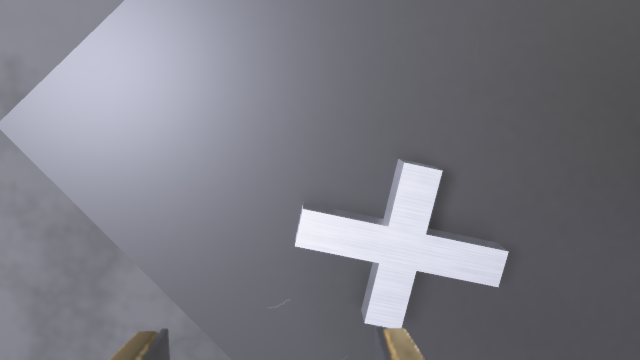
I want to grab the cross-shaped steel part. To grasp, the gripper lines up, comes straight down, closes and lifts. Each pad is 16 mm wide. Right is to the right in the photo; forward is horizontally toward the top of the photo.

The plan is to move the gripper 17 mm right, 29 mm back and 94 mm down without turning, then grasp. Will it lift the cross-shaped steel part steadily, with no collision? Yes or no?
No

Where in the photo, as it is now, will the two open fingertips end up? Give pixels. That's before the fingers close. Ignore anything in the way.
(267, 306) and (382, 305)

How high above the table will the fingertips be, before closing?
10 mm
